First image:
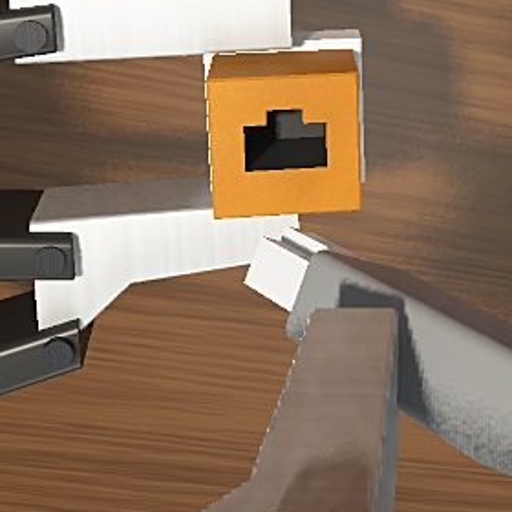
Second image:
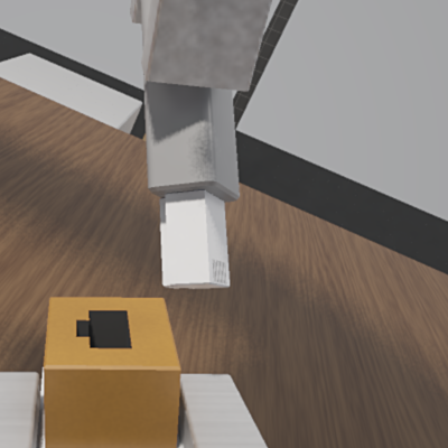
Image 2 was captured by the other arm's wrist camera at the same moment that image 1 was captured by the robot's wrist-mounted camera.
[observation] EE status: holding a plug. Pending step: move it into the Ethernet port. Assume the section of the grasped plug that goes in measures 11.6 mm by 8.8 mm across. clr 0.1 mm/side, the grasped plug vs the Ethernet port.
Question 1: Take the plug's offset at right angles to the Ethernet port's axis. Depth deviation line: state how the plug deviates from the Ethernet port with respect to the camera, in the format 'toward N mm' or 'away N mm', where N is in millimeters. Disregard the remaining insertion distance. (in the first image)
away 14.8 mm
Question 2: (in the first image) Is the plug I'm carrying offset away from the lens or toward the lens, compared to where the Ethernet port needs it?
It's offset away from the lens.
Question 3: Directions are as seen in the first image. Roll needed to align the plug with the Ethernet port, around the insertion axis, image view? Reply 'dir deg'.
ccw 27
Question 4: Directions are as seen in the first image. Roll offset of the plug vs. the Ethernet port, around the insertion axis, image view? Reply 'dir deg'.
cw 27
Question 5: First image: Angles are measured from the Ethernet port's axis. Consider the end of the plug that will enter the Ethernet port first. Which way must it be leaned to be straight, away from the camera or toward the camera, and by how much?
Toward the camera, 3°
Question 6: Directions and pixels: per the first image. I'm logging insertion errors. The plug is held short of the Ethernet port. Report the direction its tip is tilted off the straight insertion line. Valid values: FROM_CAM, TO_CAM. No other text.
FROM_CAM
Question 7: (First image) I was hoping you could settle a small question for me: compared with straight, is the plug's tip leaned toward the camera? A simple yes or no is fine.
No
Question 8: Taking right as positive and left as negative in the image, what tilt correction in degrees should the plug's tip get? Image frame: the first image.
32°
